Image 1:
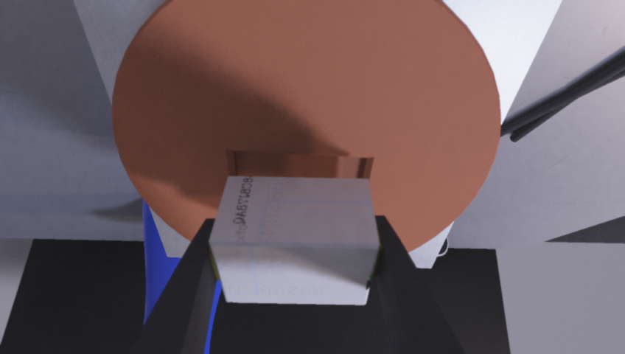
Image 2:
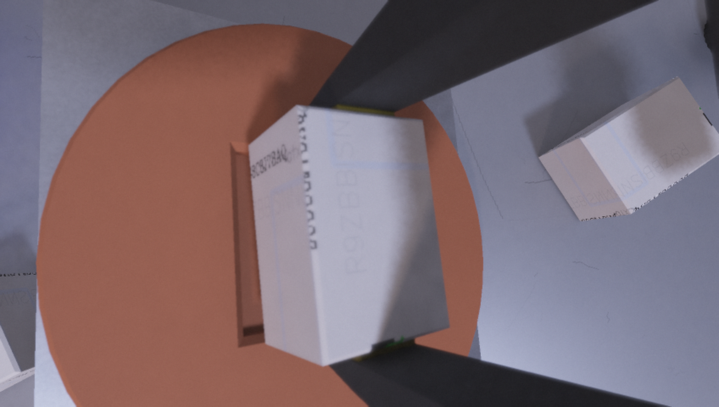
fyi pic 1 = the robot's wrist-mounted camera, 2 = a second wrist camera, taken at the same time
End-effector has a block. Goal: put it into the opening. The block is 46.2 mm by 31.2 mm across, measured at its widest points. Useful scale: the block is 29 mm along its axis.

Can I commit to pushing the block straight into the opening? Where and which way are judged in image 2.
Not yet. Roll the block 2° clockwise, as seen from its rear end. Then slide it straight in.
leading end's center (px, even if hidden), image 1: (298, 208)
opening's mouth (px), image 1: (298, 191)
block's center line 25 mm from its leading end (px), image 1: (295, 267)
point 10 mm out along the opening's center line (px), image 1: (297, 210)
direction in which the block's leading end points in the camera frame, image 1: [0.01, -0.66, 0.75]
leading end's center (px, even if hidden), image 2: (314, 237)
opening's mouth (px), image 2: (300, 238)
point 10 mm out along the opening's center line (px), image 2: (317, 235)
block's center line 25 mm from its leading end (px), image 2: (371, 227)
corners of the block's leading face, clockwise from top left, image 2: (251, 149), (353, 154), (371, 314), (267, 338)
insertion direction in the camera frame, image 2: [-0.55, 0.15, 0.82]
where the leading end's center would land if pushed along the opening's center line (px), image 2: (300, 239)
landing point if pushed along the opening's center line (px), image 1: (299, 191)
